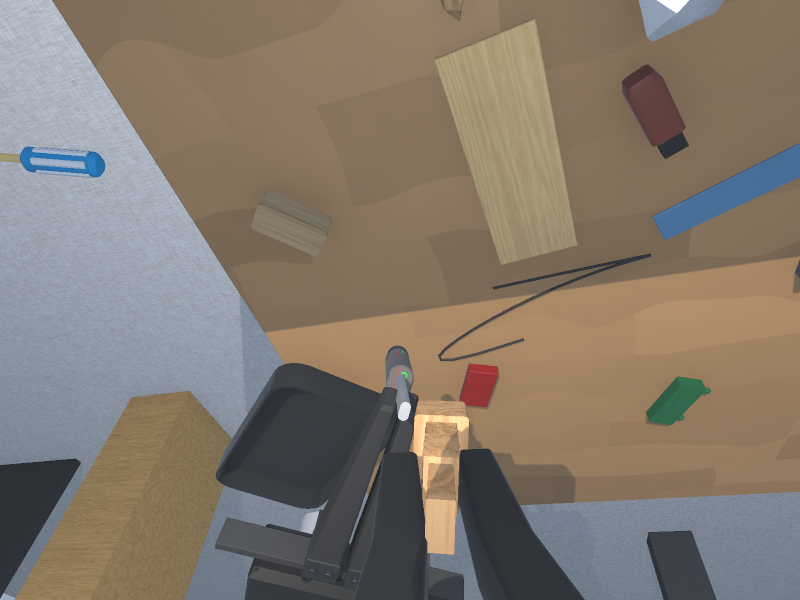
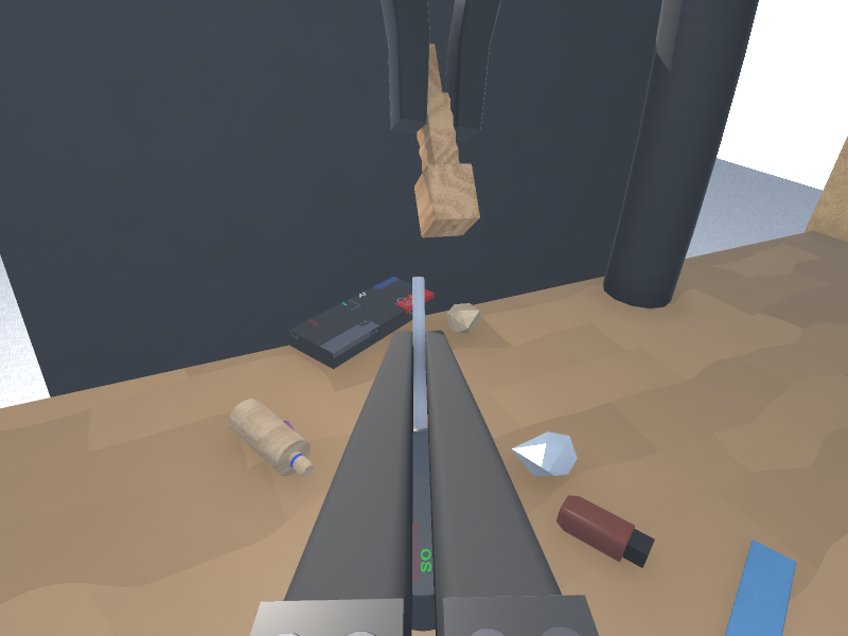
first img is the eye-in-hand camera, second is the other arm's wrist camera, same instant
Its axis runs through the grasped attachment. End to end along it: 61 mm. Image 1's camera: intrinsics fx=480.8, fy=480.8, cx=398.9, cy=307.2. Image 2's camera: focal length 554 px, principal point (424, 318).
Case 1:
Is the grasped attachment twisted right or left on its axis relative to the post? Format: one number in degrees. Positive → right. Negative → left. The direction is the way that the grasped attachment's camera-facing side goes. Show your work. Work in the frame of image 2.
Across its leading end, its midline runs from (427, 229) to (471, 226)
Matched to the post, that would run from (426, 231) to (473, 225)
So it's rolled about 14° right
Answer: 14
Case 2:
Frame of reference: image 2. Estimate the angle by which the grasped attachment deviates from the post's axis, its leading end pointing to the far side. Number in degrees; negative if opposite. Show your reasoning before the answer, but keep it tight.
Leading end at (450, 228)
30 mm back along its center line: (436, 140)
If it were straight, that would be at (447, 139)
The difference has a component of 0.2 px to the near side
At about 1.4 px/mm, that's 0.2 / 1.4 = 0.1 mm
Its back end leans asin(0.1 / 30) = 0° that way
Answer: 0
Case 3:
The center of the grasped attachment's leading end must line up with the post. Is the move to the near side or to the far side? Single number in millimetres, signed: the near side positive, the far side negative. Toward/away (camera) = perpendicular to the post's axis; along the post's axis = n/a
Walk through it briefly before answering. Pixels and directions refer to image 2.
Image 2: leading end at (450, 228), post at (418, 279)
Image 1: leading end at (440, 428), post at (404, 411)
Let g be the gap along the axis, d the offset away from image 2's camera, and s the offset to the right in image 2
s ≈ 10.4 mm
In image 2 it looks 16.1 mm out along the axis: 0.98 g - 0.21 d + 0.01 s = 16.1
In image 1 it looks 6.9 mm out along the axis: 0.29 g - 0.87 d + 0.41 s = 6.9
Solving: g = 16.9 mm, d = 2.6 mm
Answer: 2.6
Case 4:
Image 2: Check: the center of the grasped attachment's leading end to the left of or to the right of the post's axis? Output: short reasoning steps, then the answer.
Leading end at (450, 228), post at (418, 279)
Gap along the axis ≈ 17.0 mm
Pushed straight on, it lands at (451, 280)
Its miss has a component of 33.0 px right
Scale that way ≈ 3.18 px/mm
Offset = 33.0 / 3.18 = 10.4 mm
Answer: right
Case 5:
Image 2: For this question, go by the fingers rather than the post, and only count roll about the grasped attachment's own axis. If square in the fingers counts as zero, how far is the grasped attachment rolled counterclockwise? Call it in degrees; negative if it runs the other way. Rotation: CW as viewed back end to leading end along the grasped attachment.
-4
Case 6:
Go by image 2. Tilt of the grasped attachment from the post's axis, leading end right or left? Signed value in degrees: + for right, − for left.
7
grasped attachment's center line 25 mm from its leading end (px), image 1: (440, 457)
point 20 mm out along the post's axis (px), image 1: (407, 430)
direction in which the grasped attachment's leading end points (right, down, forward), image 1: [0.09, -0.04, 1.00]
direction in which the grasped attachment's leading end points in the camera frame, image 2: [0.14, 0.98, -0.14]
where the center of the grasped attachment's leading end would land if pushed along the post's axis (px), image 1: (435, 412)
